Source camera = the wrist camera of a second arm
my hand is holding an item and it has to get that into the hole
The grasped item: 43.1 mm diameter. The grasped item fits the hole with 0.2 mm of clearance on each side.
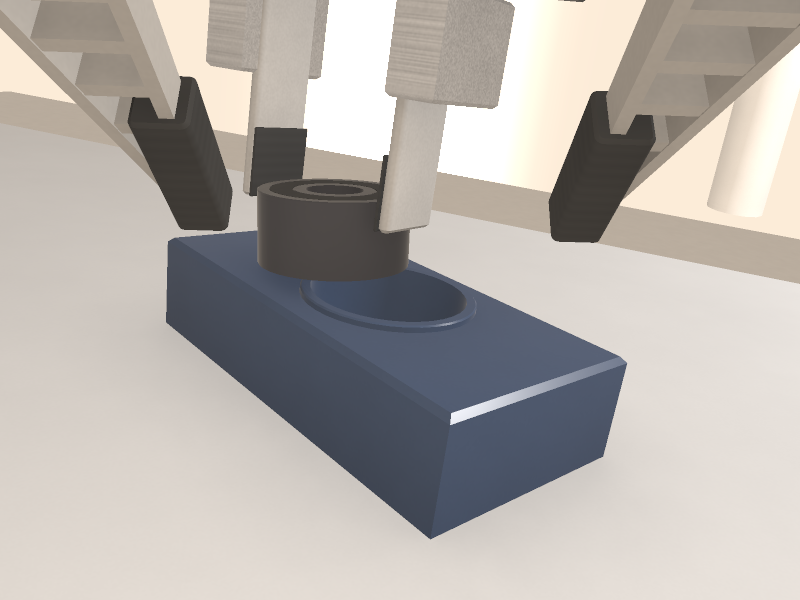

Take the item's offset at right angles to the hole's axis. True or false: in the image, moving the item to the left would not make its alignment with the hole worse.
False
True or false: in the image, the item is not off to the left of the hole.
False
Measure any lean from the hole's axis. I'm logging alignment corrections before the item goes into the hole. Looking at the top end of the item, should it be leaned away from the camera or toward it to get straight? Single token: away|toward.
toward
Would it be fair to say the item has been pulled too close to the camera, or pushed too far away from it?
pushed
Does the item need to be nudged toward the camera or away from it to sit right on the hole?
Toward it
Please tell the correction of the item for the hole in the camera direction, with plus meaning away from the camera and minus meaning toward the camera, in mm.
-11 mm
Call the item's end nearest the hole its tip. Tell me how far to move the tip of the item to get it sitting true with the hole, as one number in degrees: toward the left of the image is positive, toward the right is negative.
4.8°
